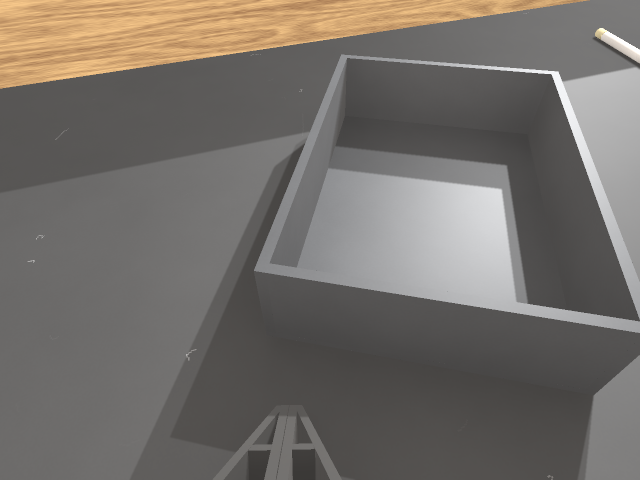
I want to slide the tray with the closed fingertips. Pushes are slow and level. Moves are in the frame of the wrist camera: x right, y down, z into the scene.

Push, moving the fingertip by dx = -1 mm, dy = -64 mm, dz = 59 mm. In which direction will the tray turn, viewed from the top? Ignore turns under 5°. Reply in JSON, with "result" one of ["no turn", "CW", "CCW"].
{"result": "CW"}

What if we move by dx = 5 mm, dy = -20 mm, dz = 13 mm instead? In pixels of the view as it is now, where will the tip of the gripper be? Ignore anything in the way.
(307, 350)
